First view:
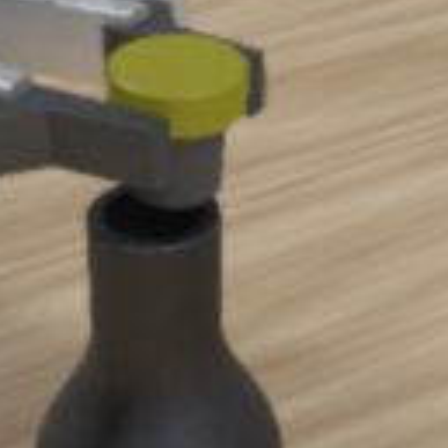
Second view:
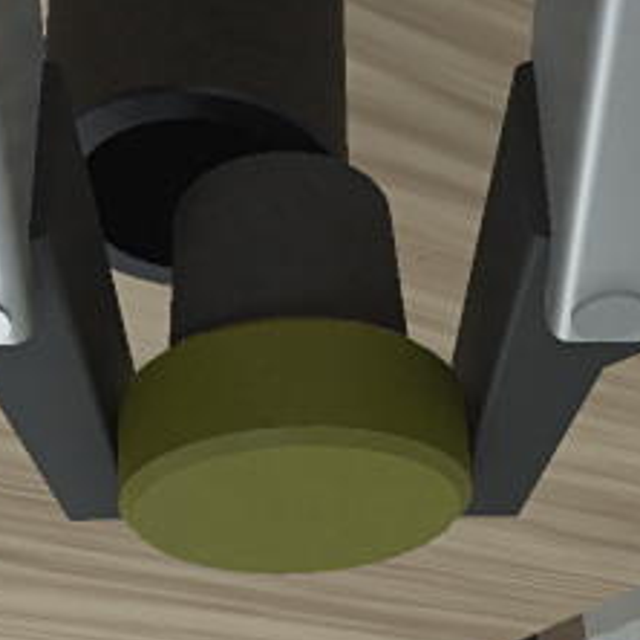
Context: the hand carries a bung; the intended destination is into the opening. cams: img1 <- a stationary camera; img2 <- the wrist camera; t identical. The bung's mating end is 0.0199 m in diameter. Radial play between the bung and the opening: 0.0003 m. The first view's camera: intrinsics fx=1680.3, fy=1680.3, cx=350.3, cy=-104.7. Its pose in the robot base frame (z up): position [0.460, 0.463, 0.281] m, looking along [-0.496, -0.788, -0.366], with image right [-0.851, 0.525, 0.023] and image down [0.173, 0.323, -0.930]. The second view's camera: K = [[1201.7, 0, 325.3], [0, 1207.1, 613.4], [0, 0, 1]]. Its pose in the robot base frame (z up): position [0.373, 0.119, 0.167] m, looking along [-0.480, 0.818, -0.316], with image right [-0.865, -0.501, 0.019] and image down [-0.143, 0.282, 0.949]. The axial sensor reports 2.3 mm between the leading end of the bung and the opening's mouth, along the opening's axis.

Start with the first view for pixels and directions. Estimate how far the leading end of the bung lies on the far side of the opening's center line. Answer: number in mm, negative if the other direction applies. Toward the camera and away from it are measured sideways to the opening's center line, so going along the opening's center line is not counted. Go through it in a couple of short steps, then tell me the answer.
The first view: leading end at (175, 183), opening at (153, 211)
The second view: leading end at (283, 224), opening at (194, 201)
Let g be the gap along the axis, d the offset away from the first view's camera, and s the offset to the right in the first view
s ≈ 4.4 mm
In the first view it looks 5.3 mm out along the axis: 0.85 g + 0.53 d = 5.3
In the second view it looks 1.4 mm out along the axis: 0.8 g - 0.4 d + 0.45 s = 1.4
Solving: g = 2.4 mm, d = 6.2 mm
Answer: 6.2
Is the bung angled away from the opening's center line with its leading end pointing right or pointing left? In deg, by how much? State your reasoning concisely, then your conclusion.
Leading end at (175, 183)
20 mm back along its center line: (176, 94)
If it were straight, that would be at (174, 96)
The difference has a component of 2.7 px right
At about 5.09 px/mm, that's 2.7 / 5.09 = 0.5 mm
Its tail end leans asin(0.5 / 20) = 1° that way, so its leading end points left
Answer: Left, 1°
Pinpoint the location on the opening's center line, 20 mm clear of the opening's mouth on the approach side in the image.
(151, 122)
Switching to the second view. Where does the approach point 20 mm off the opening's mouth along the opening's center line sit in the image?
(190, 409)
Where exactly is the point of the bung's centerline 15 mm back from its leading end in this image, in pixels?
(290, 380)
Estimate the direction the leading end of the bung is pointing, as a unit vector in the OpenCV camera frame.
[-0.05, -0.95, 0.31]
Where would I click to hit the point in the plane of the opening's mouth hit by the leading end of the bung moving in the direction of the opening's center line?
(283, 201)
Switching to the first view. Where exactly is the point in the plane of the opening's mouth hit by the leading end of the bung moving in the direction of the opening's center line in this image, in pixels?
(175, 194)
